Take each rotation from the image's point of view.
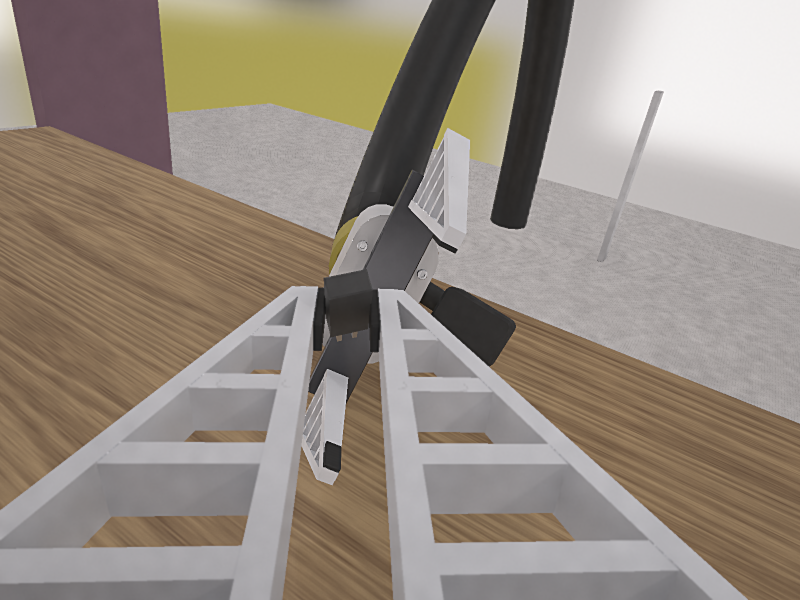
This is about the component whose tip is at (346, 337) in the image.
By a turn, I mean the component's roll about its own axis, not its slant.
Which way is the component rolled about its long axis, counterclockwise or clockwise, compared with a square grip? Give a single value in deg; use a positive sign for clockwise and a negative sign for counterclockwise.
-15
